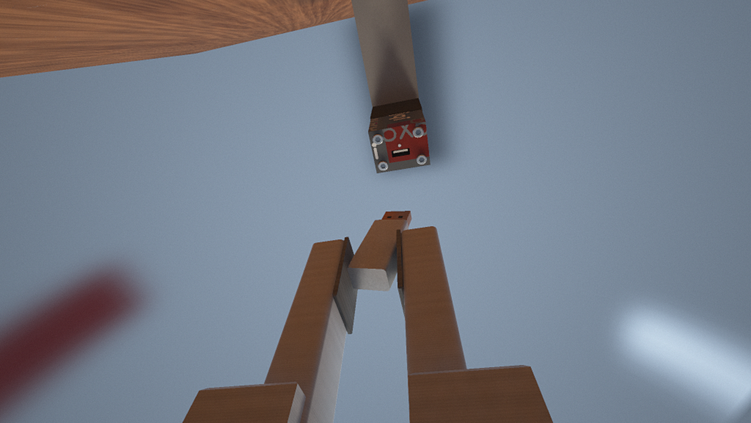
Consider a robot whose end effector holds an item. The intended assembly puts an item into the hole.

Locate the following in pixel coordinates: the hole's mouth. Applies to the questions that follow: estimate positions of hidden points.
x=400, y=152

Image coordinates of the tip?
x=398, y=215

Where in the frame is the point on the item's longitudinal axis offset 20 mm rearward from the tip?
x=387, y=239

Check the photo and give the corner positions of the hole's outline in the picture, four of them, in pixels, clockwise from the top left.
x=391, y=150, x=409, y=147, x=410, y=154, x=392, y=157

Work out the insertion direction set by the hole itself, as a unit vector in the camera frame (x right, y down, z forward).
[0.05, -0.53, 0.85]

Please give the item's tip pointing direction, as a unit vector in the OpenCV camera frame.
[0.30, -0.49, 0.82]

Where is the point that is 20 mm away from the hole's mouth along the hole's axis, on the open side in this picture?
x=401, y=164

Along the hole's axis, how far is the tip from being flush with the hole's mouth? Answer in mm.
74.8 mm

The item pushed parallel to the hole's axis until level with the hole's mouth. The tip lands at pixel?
x=396, y=155

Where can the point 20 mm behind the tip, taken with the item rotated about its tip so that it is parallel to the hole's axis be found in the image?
x=399, y=241

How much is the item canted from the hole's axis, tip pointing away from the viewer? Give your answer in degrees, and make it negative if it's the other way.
3

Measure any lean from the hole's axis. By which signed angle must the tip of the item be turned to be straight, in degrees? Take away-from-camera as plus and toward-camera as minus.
-3°

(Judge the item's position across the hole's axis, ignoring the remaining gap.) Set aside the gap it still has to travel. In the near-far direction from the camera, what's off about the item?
It's too far from the camera.

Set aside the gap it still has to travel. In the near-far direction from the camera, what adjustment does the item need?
Move it nearer the camera.

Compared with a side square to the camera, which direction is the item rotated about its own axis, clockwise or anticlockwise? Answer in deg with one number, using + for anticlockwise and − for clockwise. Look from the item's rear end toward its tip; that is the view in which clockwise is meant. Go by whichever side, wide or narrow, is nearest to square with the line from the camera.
31

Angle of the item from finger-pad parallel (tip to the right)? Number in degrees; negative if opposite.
14

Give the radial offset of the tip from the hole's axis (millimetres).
3.2
